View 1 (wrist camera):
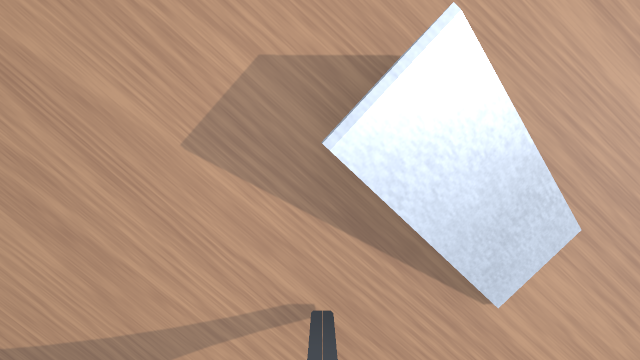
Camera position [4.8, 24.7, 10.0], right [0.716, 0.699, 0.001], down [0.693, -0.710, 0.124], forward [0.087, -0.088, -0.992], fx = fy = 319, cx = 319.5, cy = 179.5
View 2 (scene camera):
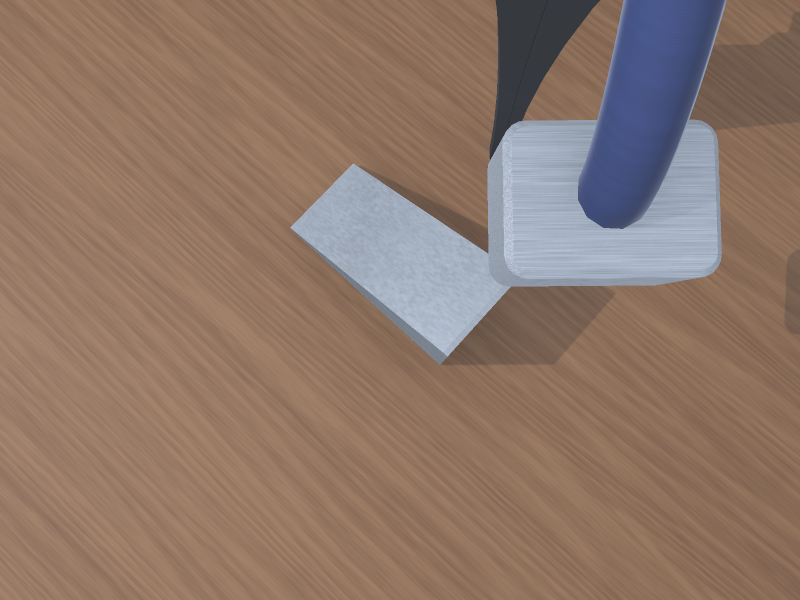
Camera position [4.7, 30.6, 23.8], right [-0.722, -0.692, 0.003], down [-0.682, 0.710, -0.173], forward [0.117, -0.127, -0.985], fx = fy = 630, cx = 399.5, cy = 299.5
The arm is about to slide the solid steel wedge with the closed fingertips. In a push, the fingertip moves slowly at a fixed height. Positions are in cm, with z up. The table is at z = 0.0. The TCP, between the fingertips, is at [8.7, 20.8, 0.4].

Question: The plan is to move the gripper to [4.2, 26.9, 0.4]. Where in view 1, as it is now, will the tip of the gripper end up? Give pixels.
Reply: [359, 71]

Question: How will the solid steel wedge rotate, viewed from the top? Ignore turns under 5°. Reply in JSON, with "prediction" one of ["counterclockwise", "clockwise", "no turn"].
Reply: {"prediction": "clockwise"}
